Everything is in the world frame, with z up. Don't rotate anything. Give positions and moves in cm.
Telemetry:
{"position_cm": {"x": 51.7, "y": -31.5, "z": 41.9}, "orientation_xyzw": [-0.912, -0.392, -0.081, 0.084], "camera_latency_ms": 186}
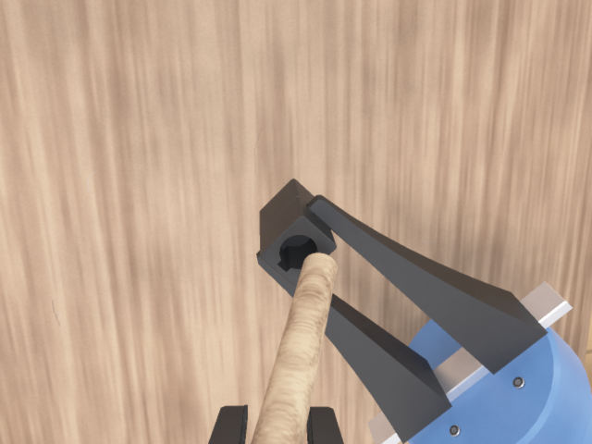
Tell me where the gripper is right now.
{"x": 51.7, "y": -31.5, "z": 41.9}
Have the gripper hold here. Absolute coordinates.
{"x": 51.7, "y": -31.5, "z": 41.9}
